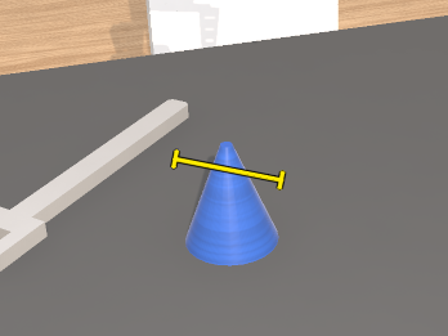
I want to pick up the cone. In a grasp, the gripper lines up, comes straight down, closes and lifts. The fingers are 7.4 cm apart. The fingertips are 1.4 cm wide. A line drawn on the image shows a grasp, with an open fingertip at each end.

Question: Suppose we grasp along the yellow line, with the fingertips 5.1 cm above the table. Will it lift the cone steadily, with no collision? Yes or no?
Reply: Yes
